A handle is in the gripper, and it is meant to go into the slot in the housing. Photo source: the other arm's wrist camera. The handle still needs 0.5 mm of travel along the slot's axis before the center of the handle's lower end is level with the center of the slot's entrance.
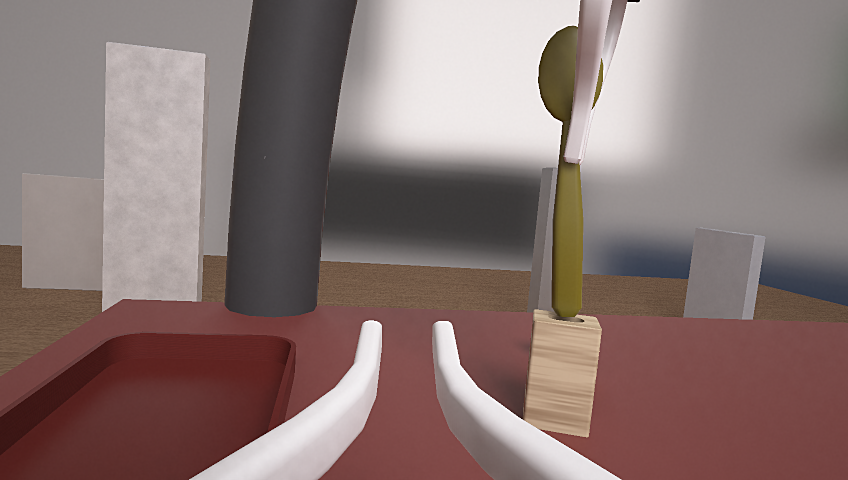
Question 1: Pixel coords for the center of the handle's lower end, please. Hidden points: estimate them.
(566, 315)
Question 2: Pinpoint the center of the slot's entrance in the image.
(566, 318)
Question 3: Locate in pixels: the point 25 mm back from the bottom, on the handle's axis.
(567, 261)
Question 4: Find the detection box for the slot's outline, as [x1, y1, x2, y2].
[548, 314, 584, 322]
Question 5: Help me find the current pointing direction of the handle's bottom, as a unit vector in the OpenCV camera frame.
[0.01, 1.00, 0.08]
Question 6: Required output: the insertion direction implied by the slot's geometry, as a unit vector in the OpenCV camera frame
[-0.08, 0.99, 0.11]
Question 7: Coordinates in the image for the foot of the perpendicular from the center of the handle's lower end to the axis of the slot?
(566, 317)
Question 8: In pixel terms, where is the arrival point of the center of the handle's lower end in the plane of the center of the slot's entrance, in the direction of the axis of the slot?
(566, 316)
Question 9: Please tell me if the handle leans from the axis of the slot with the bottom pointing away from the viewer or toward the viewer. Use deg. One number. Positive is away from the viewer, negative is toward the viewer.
0
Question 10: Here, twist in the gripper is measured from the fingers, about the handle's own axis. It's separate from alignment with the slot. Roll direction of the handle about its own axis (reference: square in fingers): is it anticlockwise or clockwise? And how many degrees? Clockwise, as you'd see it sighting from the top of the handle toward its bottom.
13° anticlockwise
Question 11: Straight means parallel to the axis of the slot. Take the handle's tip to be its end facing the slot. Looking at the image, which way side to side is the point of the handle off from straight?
Right
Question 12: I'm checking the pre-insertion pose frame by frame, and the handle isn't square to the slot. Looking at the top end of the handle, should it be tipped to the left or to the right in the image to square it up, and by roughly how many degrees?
To the right, about 5°
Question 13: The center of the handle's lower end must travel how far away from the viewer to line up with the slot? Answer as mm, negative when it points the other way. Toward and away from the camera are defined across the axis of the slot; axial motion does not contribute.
-3.3
